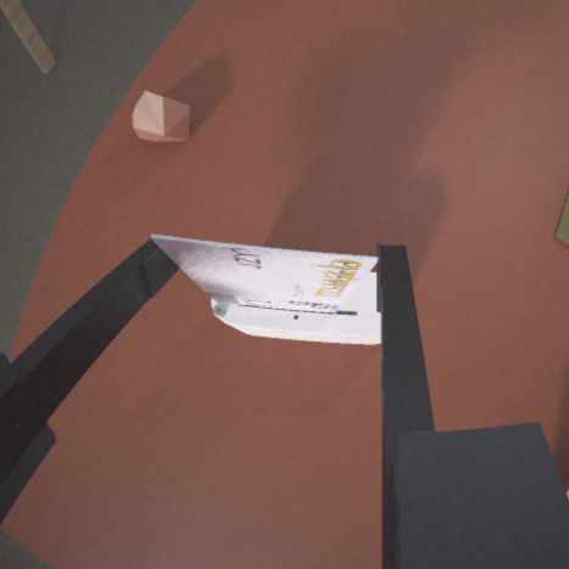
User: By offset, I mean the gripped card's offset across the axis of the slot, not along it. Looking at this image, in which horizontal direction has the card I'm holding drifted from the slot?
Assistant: To the left.
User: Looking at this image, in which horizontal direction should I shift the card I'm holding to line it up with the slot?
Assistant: To the right.
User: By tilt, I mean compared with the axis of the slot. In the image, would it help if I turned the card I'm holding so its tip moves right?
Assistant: Yes
